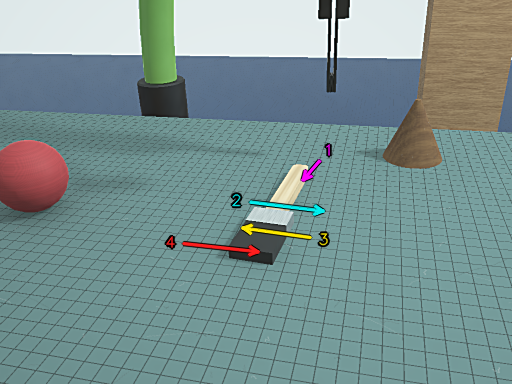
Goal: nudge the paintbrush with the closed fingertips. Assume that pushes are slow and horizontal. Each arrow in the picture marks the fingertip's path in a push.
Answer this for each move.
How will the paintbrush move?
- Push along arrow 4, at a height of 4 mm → It slides, and turns counterclockwise by about 15° (seen from above).
